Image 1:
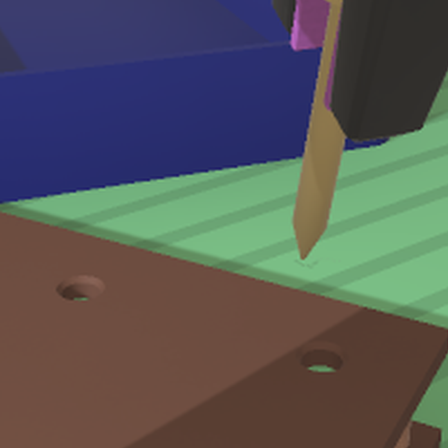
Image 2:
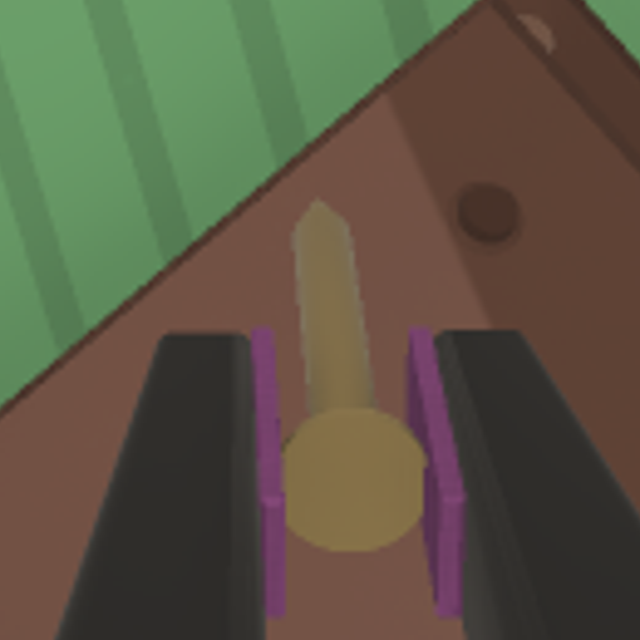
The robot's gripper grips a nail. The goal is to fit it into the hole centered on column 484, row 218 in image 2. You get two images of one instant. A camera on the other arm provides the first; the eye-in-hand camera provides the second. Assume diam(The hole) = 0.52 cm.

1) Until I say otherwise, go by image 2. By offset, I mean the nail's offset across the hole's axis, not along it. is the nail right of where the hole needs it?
no
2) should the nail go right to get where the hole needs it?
yes
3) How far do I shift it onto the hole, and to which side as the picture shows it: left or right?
12.7 mm to the right
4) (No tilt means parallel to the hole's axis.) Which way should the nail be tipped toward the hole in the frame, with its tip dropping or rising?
dropping
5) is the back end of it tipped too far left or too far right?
right
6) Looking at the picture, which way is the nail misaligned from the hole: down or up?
Up
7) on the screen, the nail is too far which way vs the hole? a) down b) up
b
